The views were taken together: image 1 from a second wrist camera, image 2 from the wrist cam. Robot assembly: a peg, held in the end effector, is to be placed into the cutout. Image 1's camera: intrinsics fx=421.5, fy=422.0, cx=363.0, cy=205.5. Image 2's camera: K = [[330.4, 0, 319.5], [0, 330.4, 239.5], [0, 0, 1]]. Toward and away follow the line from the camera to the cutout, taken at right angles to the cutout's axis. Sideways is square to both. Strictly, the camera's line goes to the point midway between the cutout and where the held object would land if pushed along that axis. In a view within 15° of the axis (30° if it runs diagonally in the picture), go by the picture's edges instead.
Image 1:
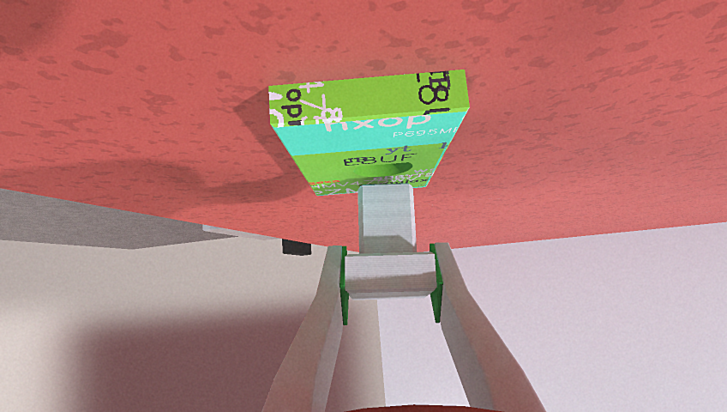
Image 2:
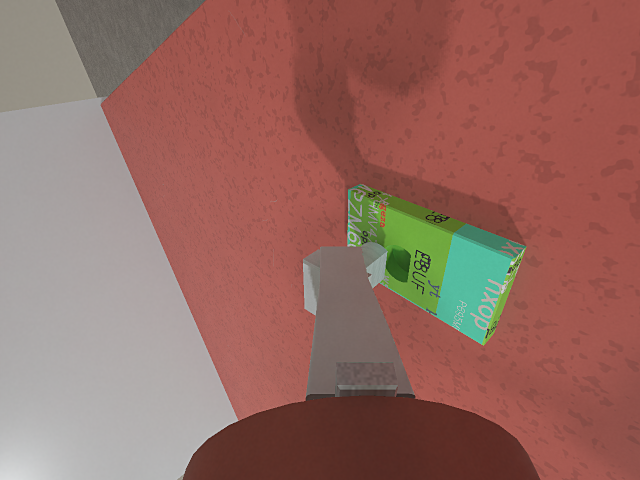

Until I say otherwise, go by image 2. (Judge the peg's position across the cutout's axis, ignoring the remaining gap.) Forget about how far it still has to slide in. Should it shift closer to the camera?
Yes

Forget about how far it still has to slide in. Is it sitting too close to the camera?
No

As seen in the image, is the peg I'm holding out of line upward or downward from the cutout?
upward

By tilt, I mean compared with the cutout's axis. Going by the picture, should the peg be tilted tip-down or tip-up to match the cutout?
tip-down

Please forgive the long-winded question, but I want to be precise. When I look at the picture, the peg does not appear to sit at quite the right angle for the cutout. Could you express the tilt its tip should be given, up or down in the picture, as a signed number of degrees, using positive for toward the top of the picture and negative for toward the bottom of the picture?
-4°

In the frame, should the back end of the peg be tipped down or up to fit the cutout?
up

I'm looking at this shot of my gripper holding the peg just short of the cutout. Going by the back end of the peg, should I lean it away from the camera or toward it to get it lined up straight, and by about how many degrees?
Away from the camera, 6°

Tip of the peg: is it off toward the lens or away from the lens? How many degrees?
Away from the lens, 6°
